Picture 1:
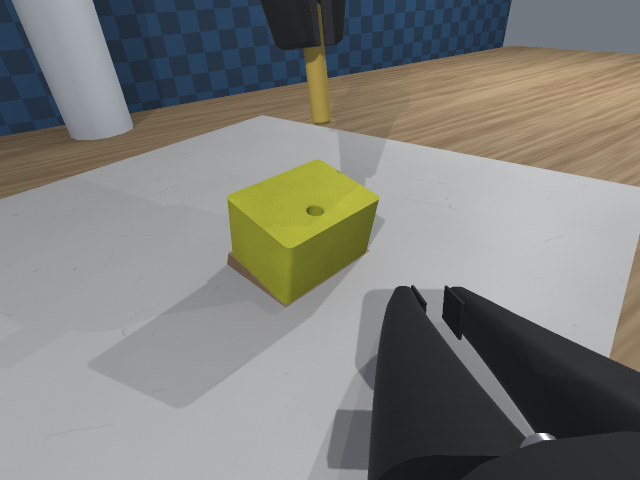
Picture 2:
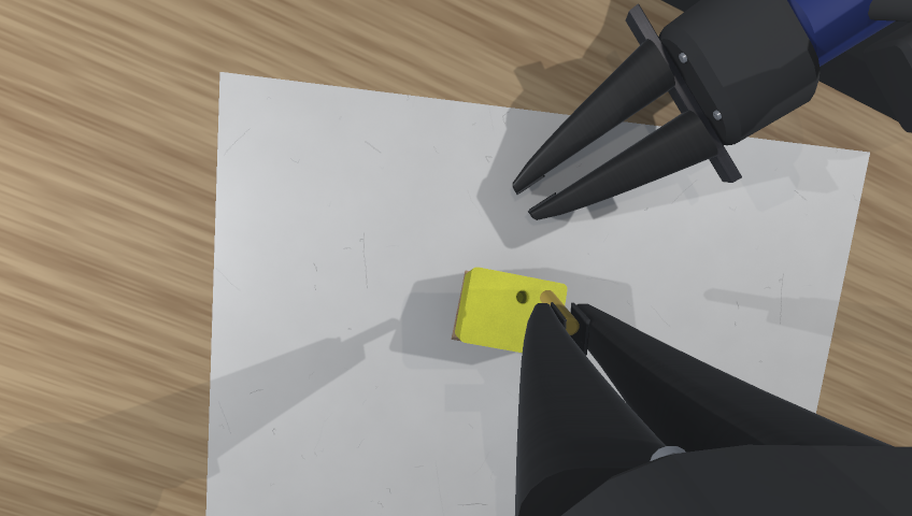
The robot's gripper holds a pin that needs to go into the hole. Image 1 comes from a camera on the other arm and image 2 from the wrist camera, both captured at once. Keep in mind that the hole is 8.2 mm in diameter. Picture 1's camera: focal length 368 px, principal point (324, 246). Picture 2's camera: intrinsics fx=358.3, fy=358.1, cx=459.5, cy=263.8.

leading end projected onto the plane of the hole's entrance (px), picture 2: (523, 297)
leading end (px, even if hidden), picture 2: (547, 296)
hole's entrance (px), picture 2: (522, 297)
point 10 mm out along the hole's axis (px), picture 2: (527, 296)
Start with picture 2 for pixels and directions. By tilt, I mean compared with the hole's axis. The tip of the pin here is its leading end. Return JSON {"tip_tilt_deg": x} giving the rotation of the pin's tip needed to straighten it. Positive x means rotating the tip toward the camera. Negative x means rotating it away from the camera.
{"tip_tilt_deg": 7}
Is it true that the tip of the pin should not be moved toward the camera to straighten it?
No
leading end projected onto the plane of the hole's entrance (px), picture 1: (313, 210)
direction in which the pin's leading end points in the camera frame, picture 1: [0.11, 0.88, 0.46]
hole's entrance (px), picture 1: (315, 210)
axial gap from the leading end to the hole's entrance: 43.1 mm
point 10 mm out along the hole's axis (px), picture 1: (316, 192)
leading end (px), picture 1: (322, 123)
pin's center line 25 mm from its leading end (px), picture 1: (314, 52)
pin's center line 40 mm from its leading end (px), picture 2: (570, 327)
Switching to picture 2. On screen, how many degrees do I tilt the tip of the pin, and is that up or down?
18°, down
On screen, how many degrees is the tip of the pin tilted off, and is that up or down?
18°, up
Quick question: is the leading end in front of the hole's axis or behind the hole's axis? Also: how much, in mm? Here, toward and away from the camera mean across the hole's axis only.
behind, 0.5 mm
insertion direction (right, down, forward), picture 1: [-0.10, 0.73, 0.68]
